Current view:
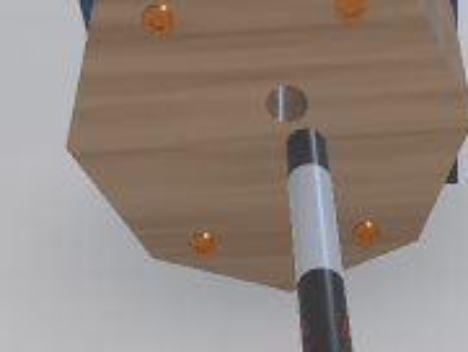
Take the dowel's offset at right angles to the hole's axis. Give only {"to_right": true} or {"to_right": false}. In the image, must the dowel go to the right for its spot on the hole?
{"to_right": false}
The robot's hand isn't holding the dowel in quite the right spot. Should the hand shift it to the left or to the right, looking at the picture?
It should shift it to the left.
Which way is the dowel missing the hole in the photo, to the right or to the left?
It's missing it to the right.
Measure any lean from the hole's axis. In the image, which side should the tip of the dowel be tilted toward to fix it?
Right
